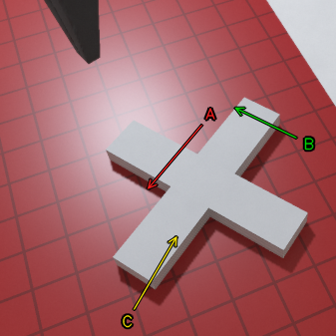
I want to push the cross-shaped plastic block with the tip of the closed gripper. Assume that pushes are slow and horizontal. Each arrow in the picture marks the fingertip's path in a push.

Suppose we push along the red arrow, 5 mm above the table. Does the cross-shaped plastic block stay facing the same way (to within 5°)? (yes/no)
no
